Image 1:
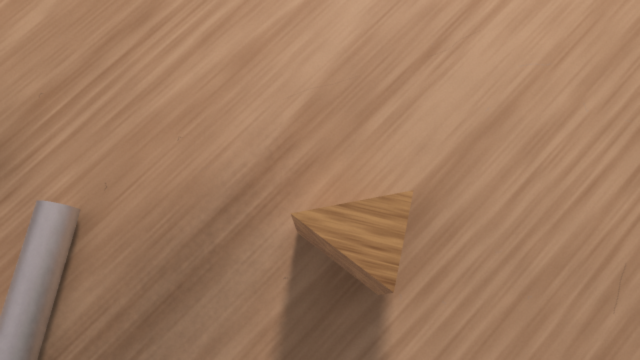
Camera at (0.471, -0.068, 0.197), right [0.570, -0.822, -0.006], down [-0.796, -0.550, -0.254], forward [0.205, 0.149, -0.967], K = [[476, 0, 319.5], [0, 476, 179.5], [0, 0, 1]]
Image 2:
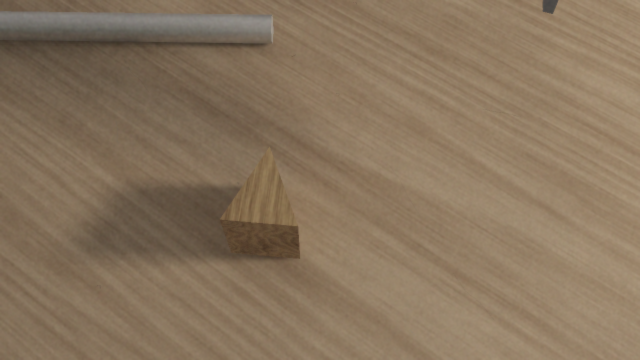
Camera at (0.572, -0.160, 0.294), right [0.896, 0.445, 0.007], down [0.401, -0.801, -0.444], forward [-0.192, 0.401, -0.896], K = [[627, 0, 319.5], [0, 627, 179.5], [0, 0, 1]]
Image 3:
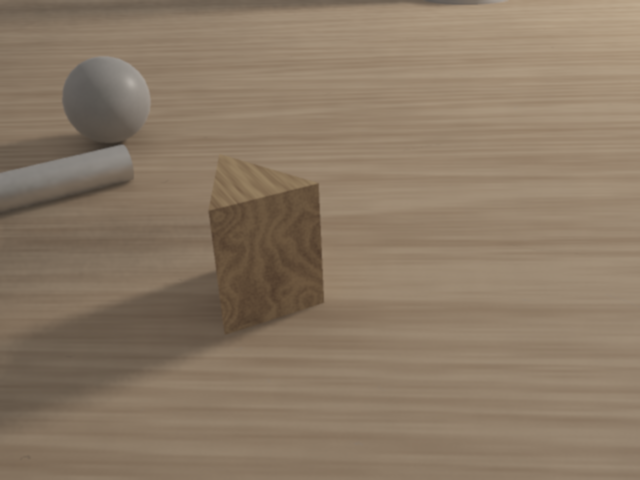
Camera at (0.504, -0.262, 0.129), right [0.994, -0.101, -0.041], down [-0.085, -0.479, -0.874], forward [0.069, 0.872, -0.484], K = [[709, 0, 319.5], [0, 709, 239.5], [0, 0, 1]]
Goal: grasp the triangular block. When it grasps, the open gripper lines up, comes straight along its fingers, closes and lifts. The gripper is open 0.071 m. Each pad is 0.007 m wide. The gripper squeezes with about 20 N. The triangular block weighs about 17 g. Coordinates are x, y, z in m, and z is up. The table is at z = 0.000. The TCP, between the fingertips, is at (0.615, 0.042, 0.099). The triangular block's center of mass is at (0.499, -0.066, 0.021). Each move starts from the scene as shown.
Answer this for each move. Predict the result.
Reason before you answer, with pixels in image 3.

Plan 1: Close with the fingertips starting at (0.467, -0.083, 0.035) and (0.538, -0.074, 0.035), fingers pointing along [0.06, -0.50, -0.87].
Open fingertips: (140, 237) and (382, 203)
Their height above the table: 0.035 m
Way in: clear.
The fingers overlap it by 0.010 m from their tips.
Width at the pads: 0.032 m
Once gripped, the pads press on it about 5° from head-on.
Weight: about 17 g
Center of mass: (254, 242)
The pads can hold that.
Answer: It's held firmly, and lifts cleanly.

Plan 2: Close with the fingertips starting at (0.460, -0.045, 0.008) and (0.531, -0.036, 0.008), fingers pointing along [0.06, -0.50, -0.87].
Open fingertips: (144, 255) and (343, 226)
Their height above the table: 0.008 m
Way in: clear.
The fingers overlap it by 0.004 m from their tips.
Width at the pads: 0.001 m
Once gripped, the pads press on it about 25° from head-on.
Weight: about 17 g
Center of mass: (254, 242)
The pads can hold that.
Answer: It's held firmly, and lifts cleanly.
